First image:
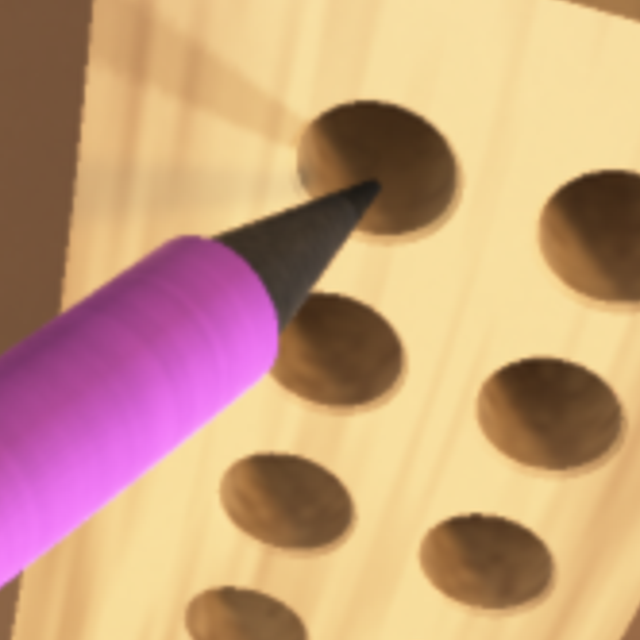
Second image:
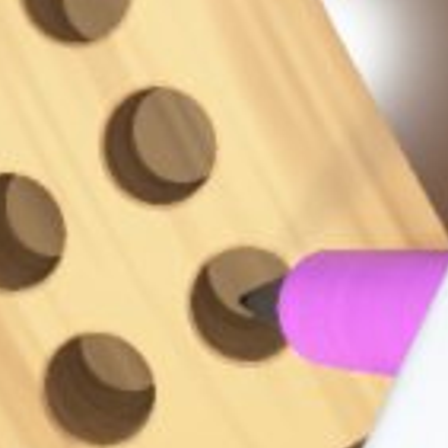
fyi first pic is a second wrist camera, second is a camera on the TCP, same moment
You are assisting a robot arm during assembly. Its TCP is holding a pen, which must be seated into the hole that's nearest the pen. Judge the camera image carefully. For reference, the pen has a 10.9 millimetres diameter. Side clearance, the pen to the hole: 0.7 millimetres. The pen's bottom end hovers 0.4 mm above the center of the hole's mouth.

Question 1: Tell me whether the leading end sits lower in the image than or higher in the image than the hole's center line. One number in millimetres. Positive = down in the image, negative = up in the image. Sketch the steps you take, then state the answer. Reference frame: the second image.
Leading end at [242, 300], hole at [247, 305]
Gap along the axis ≈ 0.4 mm
Pushed straight in, it lands at [242, 299]
Its miss has a component of 5.7 px up in the image
Scale that way ≈ 9.42 px/mm
Offset = 5.7 / 9.42 = 0.6 mm
Answer: -0.6
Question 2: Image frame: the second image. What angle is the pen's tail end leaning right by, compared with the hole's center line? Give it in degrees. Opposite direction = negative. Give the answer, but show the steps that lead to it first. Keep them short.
Leading end at [242, 300]
30 mm back along its center line: [368, 311]
If it were straight, that would be at [227, 356]
The difference has a component of 142.1 px right
At about 11.23 px/mm, that's 142.1 / 11.23 = 12.7 mm
Its tail end leans asin(12.7 / 30) = 25° that way, so its leading end points left
Answer: +25
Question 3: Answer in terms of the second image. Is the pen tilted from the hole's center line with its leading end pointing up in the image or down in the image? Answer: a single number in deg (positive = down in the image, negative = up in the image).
+6
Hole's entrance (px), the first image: [375, 174]
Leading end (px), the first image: [375, 185]
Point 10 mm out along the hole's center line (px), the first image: [360, 262]
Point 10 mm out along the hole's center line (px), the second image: [243, 322]
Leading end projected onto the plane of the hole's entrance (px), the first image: [375, 182]
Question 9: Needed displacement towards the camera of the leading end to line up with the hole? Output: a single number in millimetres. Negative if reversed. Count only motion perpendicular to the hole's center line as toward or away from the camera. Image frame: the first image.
+0.8
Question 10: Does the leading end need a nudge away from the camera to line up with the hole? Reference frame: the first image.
No
